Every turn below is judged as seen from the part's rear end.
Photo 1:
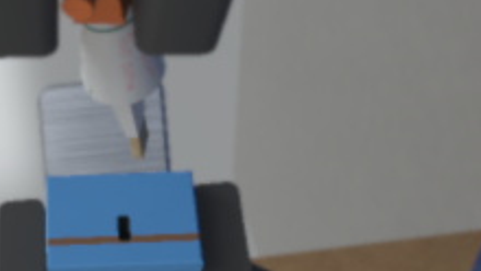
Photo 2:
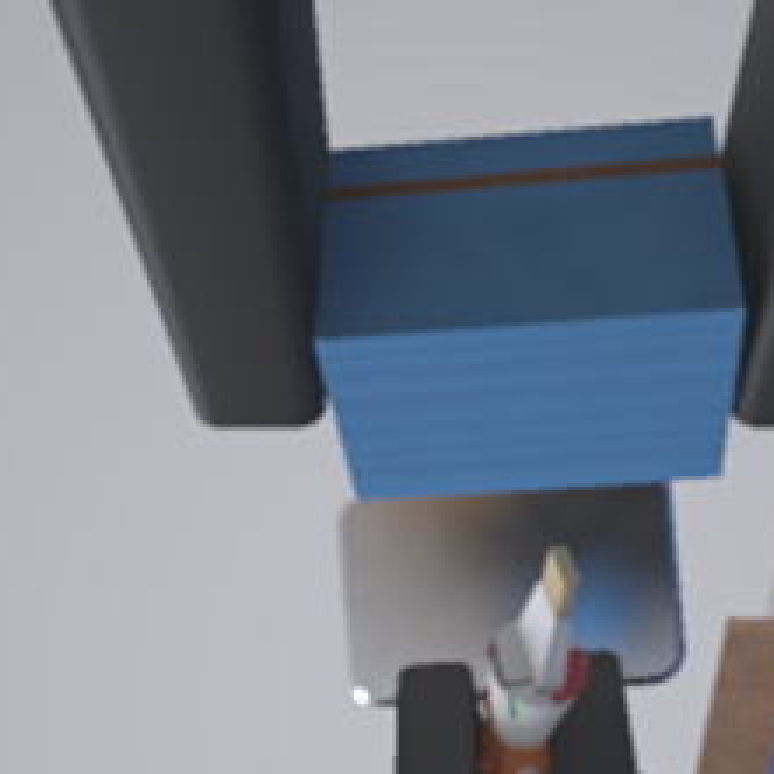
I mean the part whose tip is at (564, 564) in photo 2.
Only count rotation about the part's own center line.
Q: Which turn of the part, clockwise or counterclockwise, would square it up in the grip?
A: Counterclockwise
